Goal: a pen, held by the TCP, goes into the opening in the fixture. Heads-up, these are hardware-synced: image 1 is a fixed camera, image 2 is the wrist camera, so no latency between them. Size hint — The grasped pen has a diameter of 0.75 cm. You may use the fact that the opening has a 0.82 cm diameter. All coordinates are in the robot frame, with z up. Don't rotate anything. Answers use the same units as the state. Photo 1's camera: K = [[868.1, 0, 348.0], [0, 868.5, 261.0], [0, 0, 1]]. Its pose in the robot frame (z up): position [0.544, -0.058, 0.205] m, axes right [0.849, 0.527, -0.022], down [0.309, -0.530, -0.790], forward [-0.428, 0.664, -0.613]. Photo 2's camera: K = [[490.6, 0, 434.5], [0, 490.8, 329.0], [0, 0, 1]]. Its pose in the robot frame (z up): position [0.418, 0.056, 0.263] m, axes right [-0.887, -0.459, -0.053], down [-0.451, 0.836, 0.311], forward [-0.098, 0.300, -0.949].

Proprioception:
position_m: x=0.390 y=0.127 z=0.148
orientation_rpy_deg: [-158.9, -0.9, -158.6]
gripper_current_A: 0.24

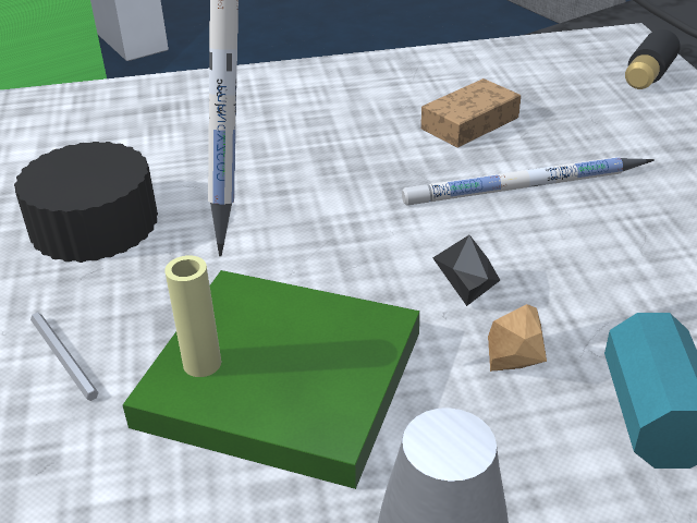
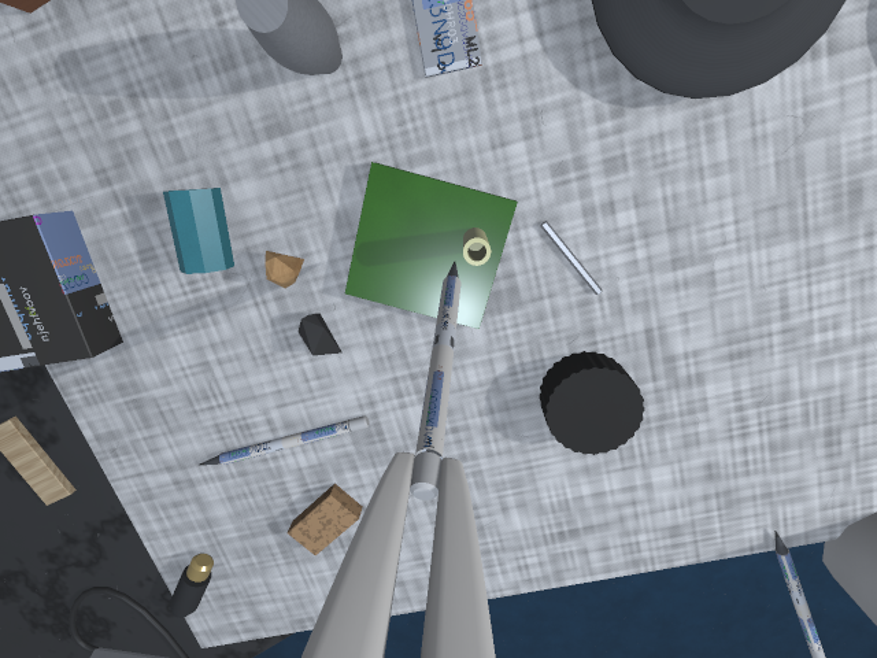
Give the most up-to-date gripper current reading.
0.24 A
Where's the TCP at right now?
x=0.390 y=0.127 z=0.148
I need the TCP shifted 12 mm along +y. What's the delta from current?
x=0.000 y=0.012 z=0.000
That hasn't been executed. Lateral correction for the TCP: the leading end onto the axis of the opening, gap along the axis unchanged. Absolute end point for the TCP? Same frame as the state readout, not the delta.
x=0.383 y=0.119 z=0.148
